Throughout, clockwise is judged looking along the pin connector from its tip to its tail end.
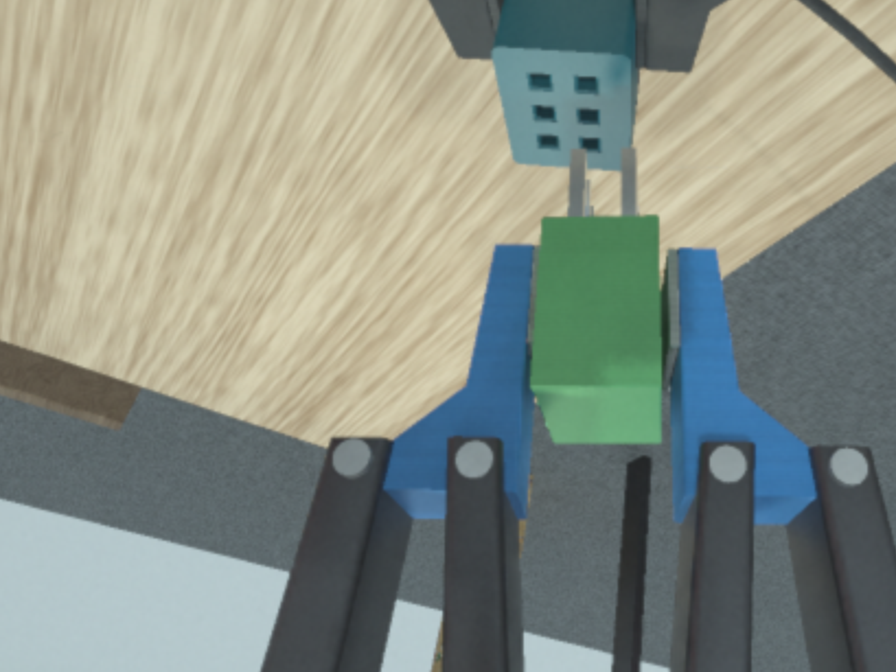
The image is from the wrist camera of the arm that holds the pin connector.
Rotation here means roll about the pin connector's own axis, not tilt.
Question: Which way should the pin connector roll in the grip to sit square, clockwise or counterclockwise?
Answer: Counterclockwise
